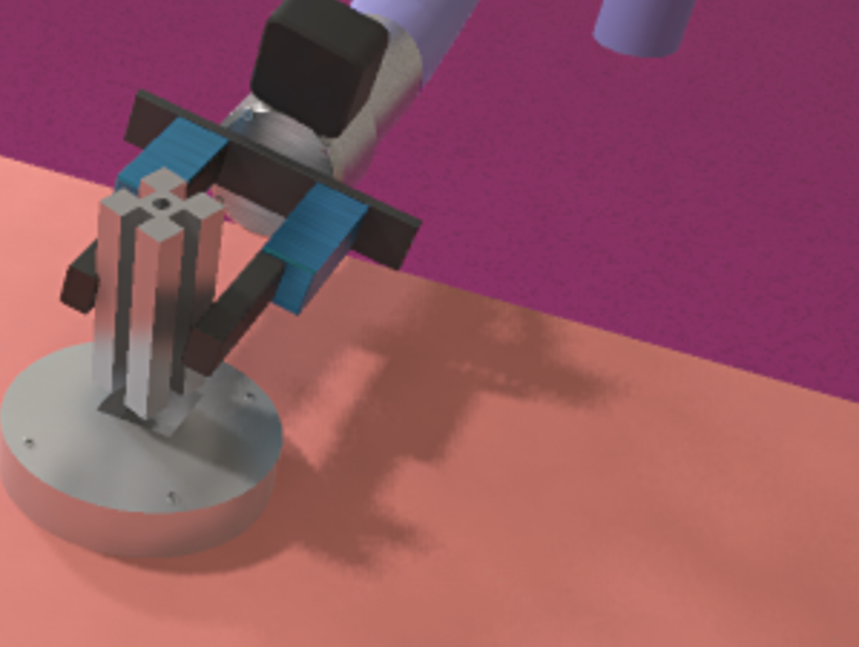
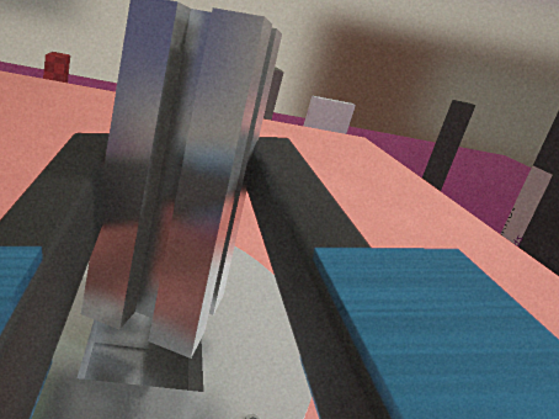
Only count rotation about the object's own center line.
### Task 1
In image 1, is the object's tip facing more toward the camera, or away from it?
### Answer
Away
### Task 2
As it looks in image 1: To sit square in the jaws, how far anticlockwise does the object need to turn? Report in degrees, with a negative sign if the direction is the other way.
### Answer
20
